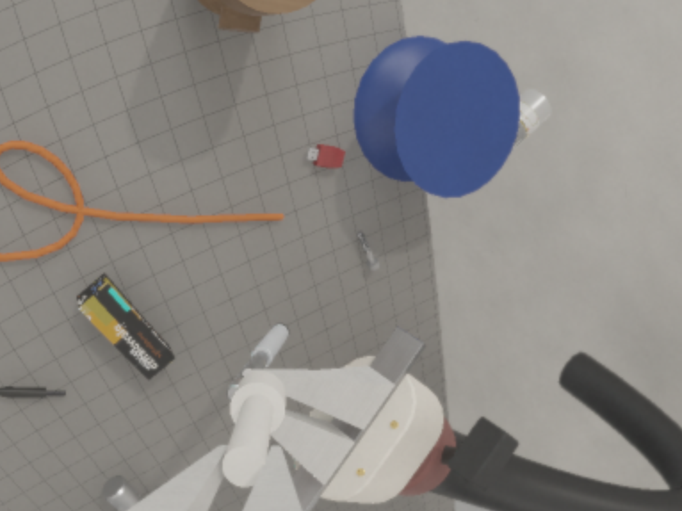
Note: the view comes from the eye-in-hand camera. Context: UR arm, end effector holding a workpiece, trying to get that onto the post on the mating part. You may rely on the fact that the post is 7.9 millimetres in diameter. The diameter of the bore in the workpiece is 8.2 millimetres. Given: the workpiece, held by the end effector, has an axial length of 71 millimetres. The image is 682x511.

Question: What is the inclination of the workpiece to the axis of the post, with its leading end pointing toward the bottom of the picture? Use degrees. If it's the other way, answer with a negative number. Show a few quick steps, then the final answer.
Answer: Leading end at (261, 395)
50 mm back along its center line: (250, 439)
If it were straight, that would be at (230, 450)
The difference has a component of 10.4 px toward the top of the picture
At about 3.15 px/mm, that's 10.4 / 3.15 = 3.3 mm
Its back end leans asin(3.3 / 50) = 4° that way, so its leading end points toward the bottom of the picture
So: +4

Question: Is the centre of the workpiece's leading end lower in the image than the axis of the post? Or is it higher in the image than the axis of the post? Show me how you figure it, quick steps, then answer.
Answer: Leading end at (261, 395), post at (234, 394)
Gap along the axis ≈ 10.6 mm
Pushed straight on, it lands at (265, 386)
Its miss has a component of 7.4 px toward the top of the picture
Scale that way ≈ 2.38 px/mm
Offset = 7.4 / 2.38 = 3.1 mm
So: Higher

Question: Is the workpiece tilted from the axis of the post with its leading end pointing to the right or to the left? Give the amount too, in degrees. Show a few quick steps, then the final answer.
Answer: Leading end at (261, 395)
50 mm back along its center line: (250, 439)
If it were straight, that would be at (230, 450)
The difference has a component of 20.7 px to the right
At about 3.31 px/mm, that's 20.7 / 3.31 = 6.3 mm
Its back end leans asin(6.3 / 50) = 7° that way, so its leading end points to the left
So: 7 degrees left

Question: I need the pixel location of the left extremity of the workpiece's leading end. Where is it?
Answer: (236, 396)

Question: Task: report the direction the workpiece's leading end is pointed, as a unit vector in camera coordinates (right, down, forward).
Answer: [-0.14, -0.20, 0.97]
